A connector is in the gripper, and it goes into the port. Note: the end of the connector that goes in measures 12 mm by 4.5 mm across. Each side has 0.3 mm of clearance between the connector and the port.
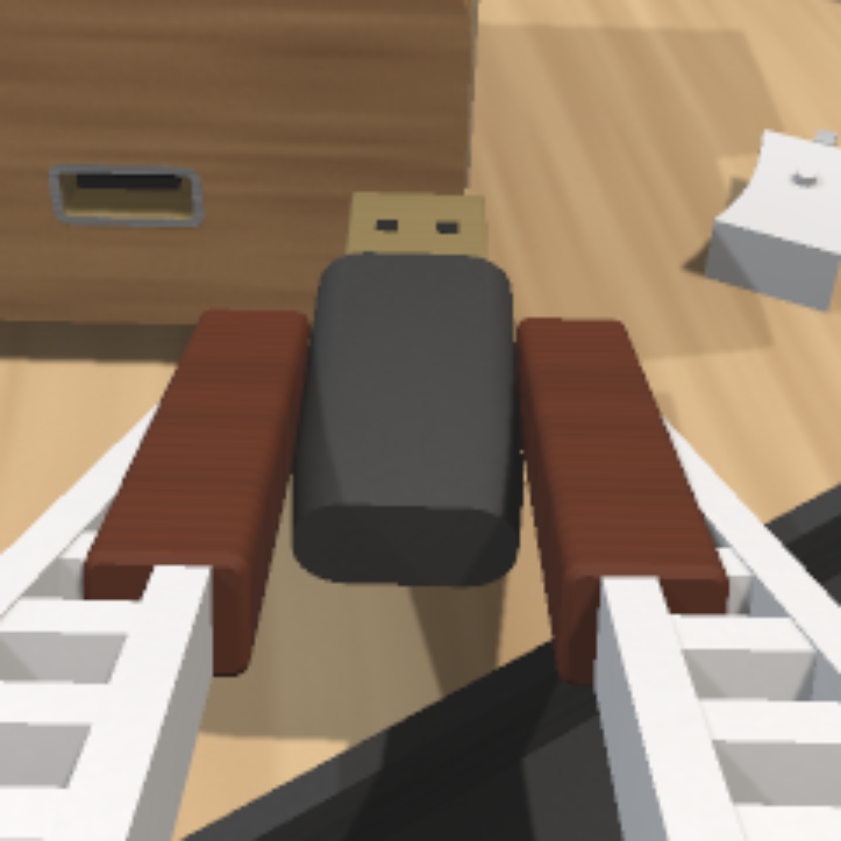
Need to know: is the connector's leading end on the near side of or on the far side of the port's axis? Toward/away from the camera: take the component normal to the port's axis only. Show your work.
Tip at (418, 213), port at (126, 195)
Gap along the axis ≈ 5.0 mm
Pushed straight in, it lands at (418, 183)
Its miss has a component of 65.5 px to the near side
Scale that way ≈ 8.76 px/mm
Offset = 65.5 / 8.76 = 7.5 mm
Answer: Near side

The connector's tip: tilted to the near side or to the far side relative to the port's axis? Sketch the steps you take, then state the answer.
If it were straight, the connector would be seen about 34° from end-on
It's seen about 32° from end-on
Its back end leans 34 - 32 = 2° to the near side, so its tip points to the far side
Answer: Far side

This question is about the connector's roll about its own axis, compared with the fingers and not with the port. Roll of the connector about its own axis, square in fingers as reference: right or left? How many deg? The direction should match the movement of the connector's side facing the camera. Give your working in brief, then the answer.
Across its tip, its midline runs from (352, 211) to (483, 215)
Square in the fingers, that would run from (352, 211) to (483, 215)
So it's rolled about 0°
Answer: 0°

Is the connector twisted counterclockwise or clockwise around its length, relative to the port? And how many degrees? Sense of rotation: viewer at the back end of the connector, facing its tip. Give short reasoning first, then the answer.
Across its tip, its midline runs from (352, 211) to (483, 215)
Matched to the port, that would run from (352, 211) to (483, 215)
So it's rolled about 0°
Answer: 0°

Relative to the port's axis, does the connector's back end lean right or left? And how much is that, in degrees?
1° left

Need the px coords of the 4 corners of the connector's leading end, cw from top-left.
(352, 190), (485, 194), (482, 236), (352, 232)

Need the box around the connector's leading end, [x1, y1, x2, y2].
[352, 190, 485, 236]

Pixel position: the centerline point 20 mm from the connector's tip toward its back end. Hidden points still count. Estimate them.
(412, 348)

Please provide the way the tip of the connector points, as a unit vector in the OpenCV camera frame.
[0.02, -0.53, 0.85]

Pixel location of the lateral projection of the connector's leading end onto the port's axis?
(116, 225)
